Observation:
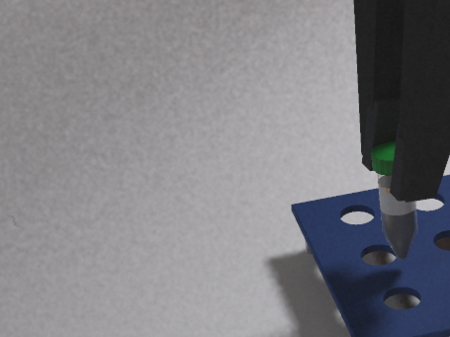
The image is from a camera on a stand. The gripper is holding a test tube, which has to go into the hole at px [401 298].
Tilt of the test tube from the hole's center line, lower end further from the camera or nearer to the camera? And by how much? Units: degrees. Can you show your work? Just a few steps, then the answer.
If it were straight, the test tube would be seen about 55° from end-on
It's seen about 61° from end-on
Its tail end leans 61 - 55 = 6° further from the camera, so its lower end points nearer to the camera
Answer: 6° nearer

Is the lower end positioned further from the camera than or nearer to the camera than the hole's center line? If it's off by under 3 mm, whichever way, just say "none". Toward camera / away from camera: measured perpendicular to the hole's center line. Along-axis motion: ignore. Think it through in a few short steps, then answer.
Lower end at (402, 259), hole at (401, 298)
Gap along the axis ≈ 3.6 mm
Pushed straight in, it lands at (402, 268)
Its miss has a component of 29.9 px further from the camera
Scale that way ≈ 1.86 px/mm
Offset = 29.9 / 1.86 = 16.1 mm
Answer: Further

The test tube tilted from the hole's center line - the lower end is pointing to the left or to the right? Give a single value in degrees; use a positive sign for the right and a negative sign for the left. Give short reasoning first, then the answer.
Lower end at (402, 259)
30 mm back along its center line: (395, 174)
If it were straight, that would be at (400, 179)
The difference has a component of 4.9 px to the left
At about 3.19 px/mm, that's 4.9 / 3.19 = 1.5 mm
Its tail end leans asin(1.5 / 30) = 3° that way, so its lower end points to the right
Answer: 3

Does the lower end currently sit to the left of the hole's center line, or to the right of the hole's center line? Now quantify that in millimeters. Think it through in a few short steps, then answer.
Lower end at (402, 259), hole at (401, 298)
Gap along the axis ≈ 3.6 mm
Pushed straight in, it lands at (402, 268)
Its miss has a component of 1.7 px to the right
Scale that way ≈ 3.15 px/mm
Offset = 1.7 / 3.15 = 0.5 mm
Answer: 0.5 mm right

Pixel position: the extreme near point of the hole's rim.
(402, 309)

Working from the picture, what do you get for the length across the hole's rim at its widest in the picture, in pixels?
38

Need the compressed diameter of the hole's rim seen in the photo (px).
23

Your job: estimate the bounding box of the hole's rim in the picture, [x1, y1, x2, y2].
[382, 286, 421, 309]

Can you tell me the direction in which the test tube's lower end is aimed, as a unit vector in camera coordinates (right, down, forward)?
[0.08, 0.94, 0.35]

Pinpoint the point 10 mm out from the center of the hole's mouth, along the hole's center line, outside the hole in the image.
(401, 271)
